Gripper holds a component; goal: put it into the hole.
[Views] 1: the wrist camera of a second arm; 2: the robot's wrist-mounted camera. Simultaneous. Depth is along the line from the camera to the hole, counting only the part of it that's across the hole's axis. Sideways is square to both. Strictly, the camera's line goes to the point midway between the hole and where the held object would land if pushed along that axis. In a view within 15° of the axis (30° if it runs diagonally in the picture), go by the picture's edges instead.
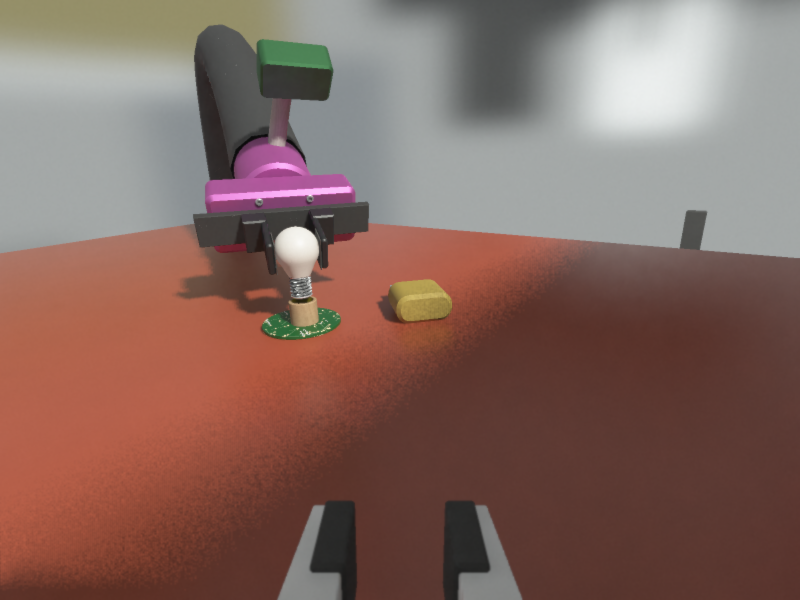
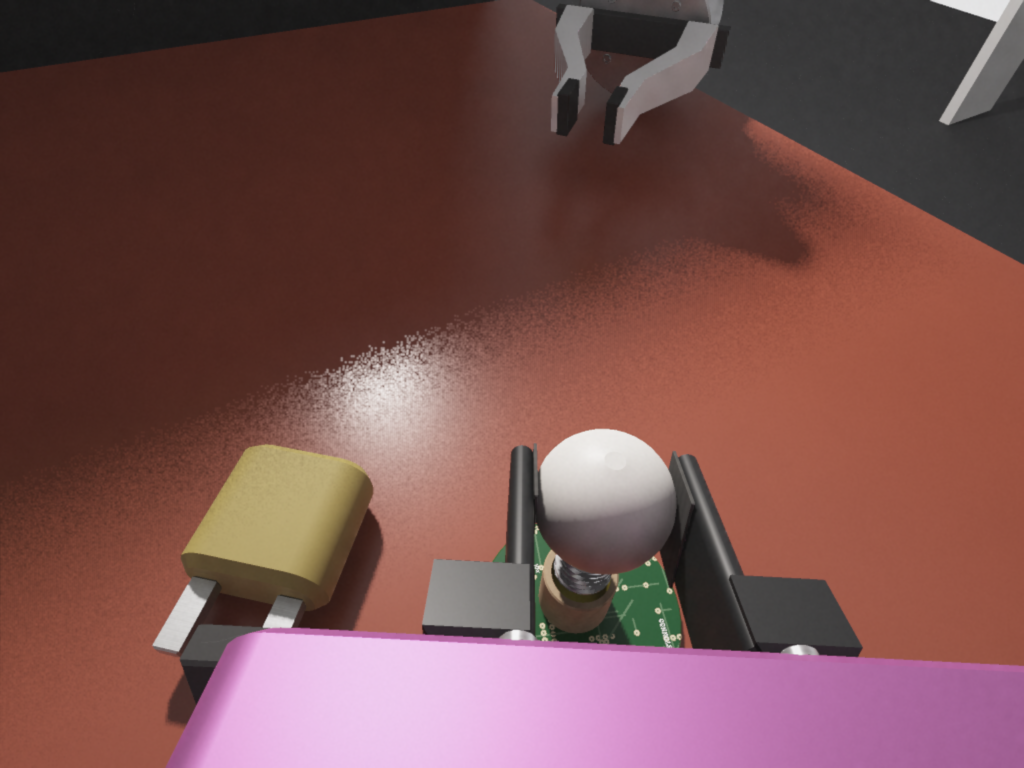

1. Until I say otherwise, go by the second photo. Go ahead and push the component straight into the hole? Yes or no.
Yes. It's lined up and straight, so slide it straight in.
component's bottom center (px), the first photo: (302, 295)
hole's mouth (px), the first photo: (302, 300)
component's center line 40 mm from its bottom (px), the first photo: (295, 234)
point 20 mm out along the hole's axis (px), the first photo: (299, 270)
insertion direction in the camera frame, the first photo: [0.03, 0.95, 0.32]
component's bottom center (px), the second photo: (582, 567)
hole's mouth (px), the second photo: (581, 572)
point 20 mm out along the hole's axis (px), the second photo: (593, 533)
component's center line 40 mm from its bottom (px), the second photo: (610, 474)
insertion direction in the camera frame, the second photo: [-0.04, 0.66, 0.75]
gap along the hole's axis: 3 mm
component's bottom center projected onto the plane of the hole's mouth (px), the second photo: (581, 572)
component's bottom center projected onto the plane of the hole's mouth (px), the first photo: (302, 300)
